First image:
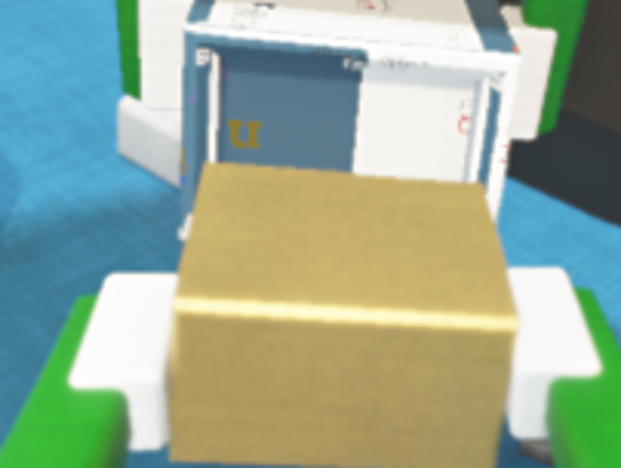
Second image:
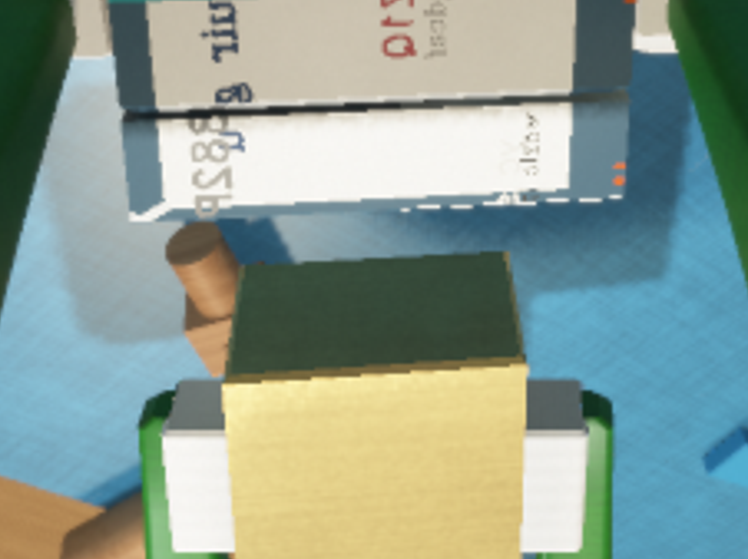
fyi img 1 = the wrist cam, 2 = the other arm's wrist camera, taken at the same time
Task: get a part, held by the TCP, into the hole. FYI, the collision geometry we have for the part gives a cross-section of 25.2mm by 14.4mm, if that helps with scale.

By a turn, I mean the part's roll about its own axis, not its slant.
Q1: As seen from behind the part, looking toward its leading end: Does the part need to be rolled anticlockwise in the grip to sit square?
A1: yes

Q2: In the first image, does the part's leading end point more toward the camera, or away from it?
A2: away

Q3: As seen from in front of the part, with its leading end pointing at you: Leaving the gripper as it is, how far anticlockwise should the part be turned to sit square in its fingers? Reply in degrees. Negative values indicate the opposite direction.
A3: -5.1

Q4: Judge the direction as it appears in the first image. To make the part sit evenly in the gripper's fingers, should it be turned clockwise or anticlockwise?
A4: anticlockwise
